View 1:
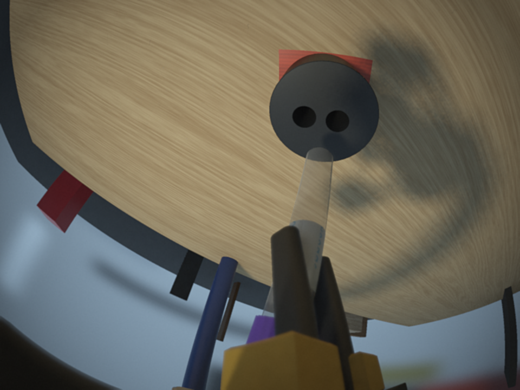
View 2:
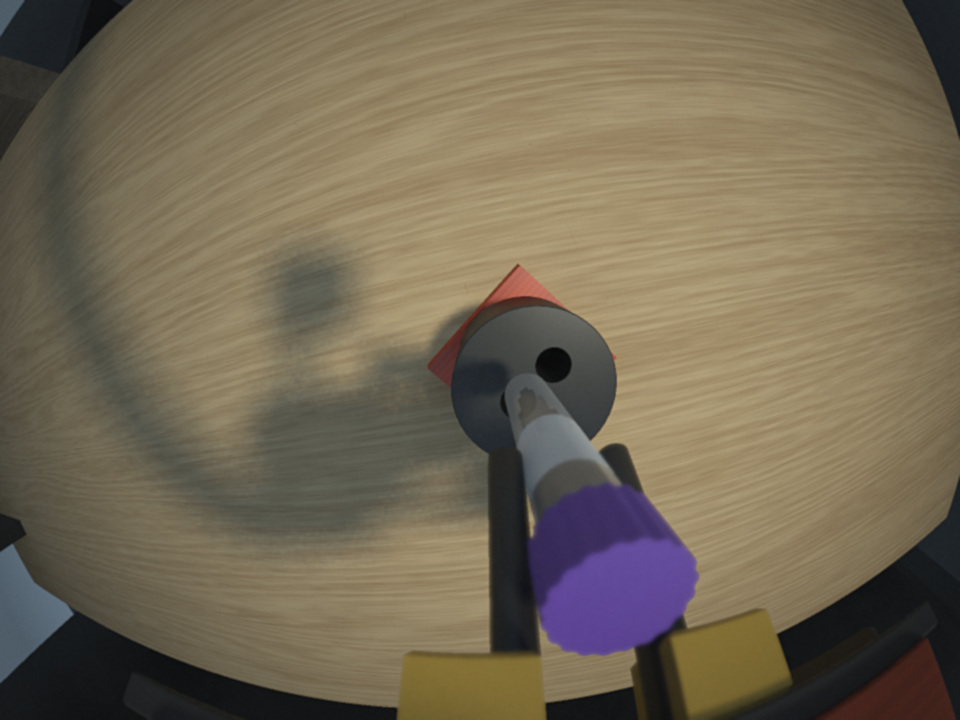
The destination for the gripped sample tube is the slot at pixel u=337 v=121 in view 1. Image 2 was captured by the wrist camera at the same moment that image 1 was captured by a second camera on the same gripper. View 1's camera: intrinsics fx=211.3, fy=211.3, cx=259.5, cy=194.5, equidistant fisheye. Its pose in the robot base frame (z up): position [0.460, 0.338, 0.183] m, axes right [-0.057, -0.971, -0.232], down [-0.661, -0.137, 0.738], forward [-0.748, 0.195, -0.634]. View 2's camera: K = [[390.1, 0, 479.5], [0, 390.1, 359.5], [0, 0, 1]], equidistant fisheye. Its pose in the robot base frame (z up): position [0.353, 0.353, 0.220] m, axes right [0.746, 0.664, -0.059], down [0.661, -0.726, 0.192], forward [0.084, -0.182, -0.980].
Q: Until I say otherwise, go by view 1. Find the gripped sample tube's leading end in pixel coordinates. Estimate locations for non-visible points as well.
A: [319, 157]

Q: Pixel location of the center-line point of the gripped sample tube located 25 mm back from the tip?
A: [315, 187]

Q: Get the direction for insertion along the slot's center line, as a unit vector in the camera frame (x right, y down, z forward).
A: [0.24, -0.69, 0.69]

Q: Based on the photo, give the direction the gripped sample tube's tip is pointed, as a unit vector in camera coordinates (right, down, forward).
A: [0.30, -0.71, 0.63]

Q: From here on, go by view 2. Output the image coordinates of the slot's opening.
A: [518, 402]

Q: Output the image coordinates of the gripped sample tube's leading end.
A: [526, 394]

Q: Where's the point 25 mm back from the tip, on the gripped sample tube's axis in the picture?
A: [536, 414]

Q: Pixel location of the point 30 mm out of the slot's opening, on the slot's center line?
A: [525, 429]

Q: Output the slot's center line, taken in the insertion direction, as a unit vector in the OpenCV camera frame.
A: [0.00, -0.24, 0.97]

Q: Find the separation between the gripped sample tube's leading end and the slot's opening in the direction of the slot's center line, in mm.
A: 32.5

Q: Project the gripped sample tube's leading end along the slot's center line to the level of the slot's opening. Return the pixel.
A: [518, 370]

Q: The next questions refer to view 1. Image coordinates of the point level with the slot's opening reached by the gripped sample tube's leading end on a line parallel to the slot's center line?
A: [320, 132]

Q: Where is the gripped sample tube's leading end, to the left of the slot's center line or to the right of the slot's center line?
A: left

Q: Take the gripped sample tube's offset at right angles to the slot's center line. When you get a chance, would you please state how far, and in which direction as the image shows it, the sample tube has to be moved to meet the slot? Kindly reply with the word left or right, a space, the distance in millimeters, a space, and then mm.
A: right 12.8 mm

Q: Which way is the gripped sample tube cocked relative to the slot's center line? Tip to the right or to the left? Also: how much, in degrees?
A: 4° right

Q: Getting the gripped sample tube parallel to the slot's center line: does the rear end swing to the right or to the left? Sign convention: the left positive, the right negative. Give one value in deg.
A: -4

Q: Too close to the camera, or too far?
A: Too far.

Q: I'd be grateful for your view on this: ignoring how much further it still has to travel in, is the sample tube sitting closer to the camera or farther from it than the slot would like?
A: farther

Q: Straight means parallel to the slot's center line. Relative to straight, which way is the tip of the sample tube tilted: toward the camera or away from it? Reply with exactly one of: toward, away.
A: toward

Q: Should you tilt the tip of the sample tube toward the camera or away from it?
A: away
